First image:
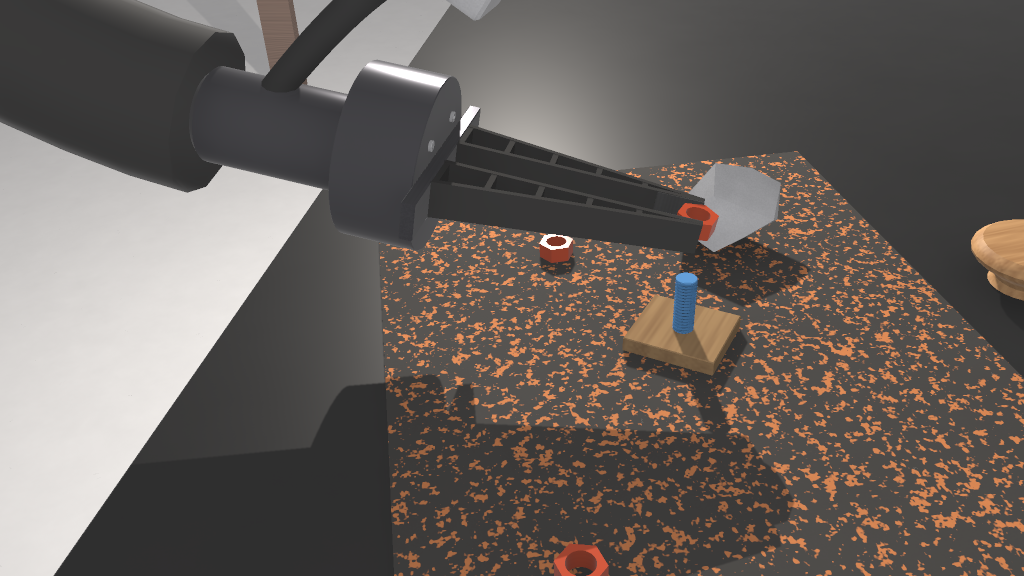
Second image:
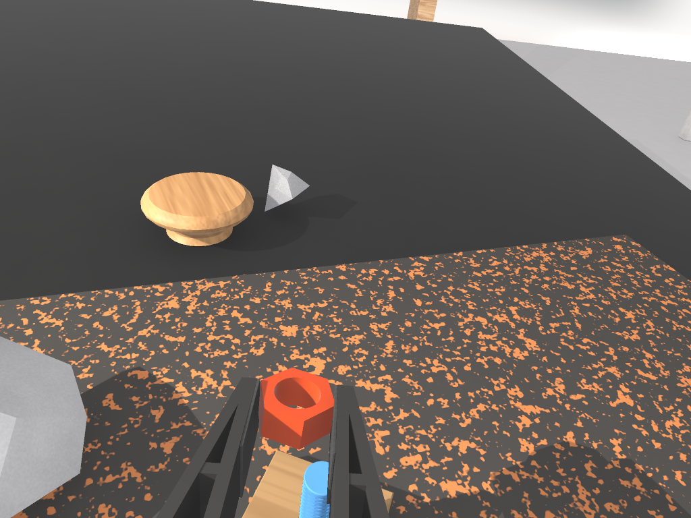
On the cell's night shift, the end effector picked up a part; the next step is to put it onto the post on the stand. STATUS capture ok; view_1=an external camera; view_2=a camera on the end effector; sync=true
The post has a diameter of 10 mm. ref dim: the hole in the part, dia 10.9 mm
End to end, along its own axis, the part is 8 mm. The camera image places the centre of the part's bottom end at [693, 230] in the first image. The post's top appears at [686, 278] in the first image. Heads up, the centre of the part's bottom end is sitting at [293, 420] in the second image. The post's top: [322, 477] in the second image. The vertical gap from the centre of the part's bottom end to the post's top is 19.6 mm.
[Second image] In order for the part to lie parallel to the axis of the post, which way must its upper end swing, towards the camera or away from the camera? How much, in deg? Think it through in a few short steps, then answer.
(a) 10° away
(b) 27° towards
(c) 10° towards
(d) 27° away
If it were straight, the part would be seen about 38° from end-on
It's seen about 48° from end-on
Its upper end leans 48 - 38 = 10° away from the camera, so its lower end points towards the camera
=> c

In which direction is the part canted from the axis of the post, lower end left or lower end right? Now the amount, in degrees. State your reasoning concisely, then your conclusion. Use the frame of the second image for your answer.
Lower end at [293, 420]
10 mm back along its center line: [298, 387]
If it were straight, that would be at [295, 392]
The difference has a component of 1.8 px right
At about 4.42 px/mm, that's 1.8 / 4.42 = 0.4 mm
Its upper end leans asin(0.4 / 10) = 2° that way, so its lower end points left
=> Left, 2°

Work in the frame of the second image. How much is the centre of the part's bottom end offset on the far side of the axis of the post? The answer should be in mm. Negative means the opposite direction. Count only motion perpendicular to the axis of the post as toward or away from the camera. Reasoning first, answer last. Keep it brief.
The second image: lower end at [293, 420], post at [322, 477]
The first image: lower end at [693, 230], post at [686, 278]
Let g be the gap along the axis, d the offset away from the second image's camera, and s the offset to the right in the second image
s ≈ -8.9 mm
In the second image it looks 11.0 mm out along the axis: 0.54 g + 0.84 d + 0.05 s = 11.0
In the first image it looks 21.2 mm out along the axis: 0.84 g - 0.02 d - 0.54 s = 21.2
Solving: g = 19.5 mm, d = 1.1 mm
=> 1.1

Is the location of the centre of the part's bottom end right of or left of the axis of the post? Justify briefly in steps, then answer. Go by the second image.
Lower end at [293, 420], post at [322, 477]
Gap along the axis ≈ 19.6 mm
Pushed straight on, it lands at [288, 469]
Its miss has a component of 34.6 px left
Scale that way ≈ 3.9 px/mm
Offset = 34.6 / 3.9 = 8.9 mm
=> Left

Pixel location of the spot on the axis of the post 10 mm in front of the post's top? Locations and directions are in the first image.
[688, 258]

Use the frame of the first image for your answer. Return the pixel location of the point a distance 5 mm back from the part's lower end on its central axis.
[696, 220]

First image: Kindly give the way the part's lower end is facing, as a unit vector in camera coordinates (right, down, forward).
[-0.12, 0.78, 0.61]

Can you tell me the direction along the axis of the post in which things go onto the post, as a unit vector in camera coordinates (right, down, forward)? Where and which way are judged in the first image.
[0.04, 0.83, 0.55]

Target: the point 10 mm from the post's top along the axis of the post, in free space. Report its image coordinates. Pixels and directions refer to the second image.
[326, 453]

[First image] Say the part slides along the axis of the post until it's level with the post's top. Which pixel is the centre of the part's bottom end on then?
[690, 267]
